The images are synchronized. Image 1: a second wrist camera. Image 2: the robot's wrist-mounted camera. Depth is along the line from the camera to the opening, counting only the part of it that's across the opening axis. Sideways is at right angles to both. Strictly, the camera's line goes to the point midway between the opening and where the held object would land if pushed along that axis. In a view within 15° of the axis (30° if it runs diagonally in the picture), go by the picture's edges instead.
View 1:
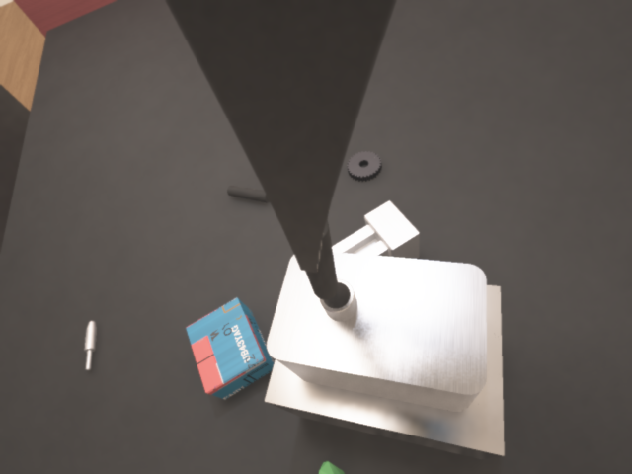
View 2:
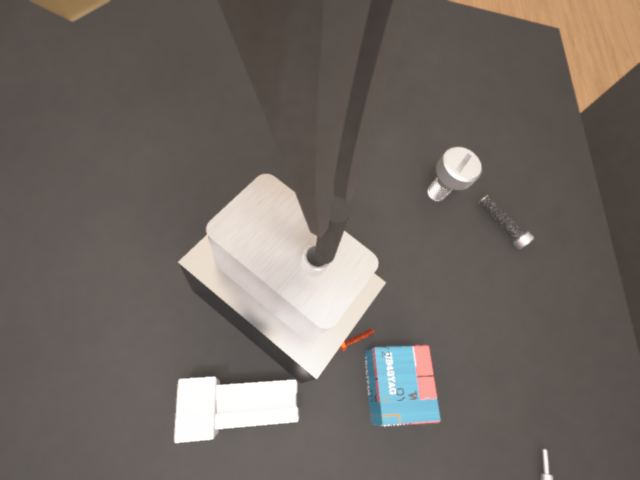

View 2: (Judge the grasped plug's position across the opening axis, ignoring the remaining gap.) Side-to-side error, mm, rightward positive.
3.1 mm
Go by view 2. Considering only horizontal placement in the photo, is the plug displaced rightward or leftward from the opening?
It's displaced rightward.
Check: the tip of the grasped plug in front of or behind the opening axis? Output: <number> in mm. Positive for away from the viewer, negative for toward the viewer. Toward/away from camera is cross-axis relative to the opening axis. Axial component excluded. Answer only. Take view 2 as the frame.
-0.4
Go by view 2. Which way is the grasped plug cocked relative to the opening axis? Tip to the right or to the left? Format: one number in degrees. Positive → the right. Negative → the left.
6
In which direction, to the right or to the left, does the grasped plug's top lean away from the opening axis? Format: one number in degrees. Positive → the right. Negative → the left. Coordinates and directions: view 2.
-6
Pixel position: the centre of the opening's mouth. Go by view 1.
(336, 295)
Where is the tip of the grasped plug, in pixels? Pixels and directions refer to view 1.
(325, 287)
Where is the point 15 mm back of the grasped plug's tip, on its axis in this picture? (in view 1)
(321, 271)
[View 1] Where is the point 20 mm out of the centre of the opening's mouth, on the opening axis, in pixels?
(326, 274)
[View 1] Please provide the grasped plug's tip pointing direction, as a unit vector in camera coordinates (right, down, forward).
[0.13, 0.52, 0.84]
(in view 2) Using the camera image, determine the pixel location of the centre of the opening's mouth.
(317, 256)
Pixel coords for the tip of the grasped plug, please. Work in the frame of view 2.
(324, 254)
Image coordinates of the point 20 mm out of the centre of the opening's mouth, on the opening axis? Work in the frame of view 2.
(324, 241)
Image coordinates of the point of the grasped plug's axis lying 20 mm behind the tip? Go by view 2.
(329, 237)
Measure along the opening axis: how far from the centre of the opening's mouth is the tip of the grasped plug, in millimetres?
7.4 mm
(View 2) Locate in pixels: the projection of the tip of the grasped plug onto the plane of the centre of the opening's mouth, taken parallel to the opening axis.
(322, 259)
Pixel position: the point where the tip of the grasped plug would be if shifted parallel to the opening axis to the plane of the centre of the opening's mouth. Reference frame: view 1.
(329, 294)
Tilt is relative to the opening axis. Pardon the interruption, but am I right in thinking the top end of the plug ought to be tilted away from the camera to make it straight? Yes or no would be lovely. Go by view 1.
Yes
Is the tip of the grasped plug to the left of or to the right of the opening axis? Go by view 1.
left
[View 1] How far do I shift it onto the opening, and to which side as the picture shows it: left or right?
2.6 mm to the right
